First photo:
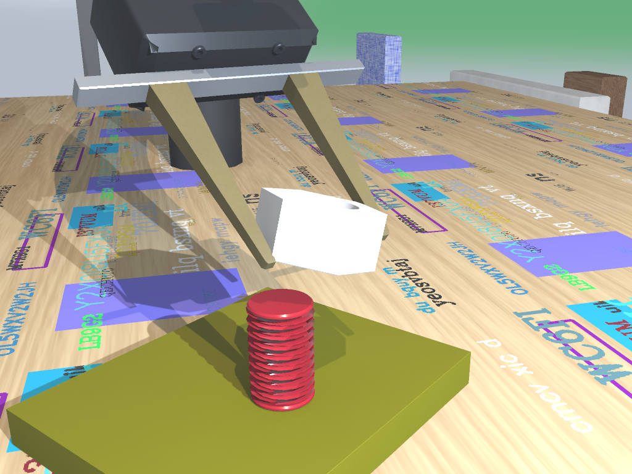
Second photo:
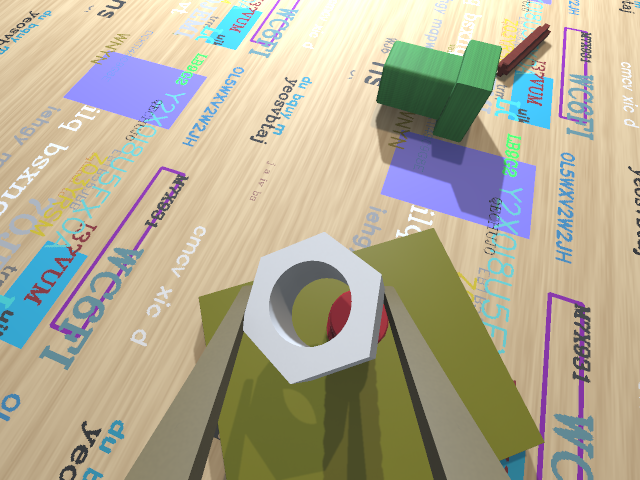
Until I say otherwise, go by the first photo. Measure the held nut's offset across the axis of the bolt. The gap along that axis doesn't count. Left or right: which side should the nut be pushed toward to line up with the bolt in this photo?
left
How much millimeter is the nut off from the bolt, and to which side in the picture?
11.3 mm to the right
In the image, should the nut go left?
Yes
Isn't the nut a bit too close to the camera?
No
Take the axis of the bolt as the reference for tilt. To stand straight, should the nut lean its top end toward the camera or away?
toward
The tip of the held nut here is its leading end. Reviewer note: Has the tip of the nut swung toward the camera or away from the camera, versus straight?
The tip has swung 9° toward the camera.
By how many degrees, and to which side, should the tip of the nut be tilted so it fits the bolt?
12° to the right
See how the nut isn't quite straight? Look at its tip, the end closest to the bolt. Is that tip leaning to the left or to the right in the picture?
Left
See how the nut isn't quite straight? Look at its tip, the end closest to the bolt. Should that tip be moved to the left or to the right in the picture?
Right
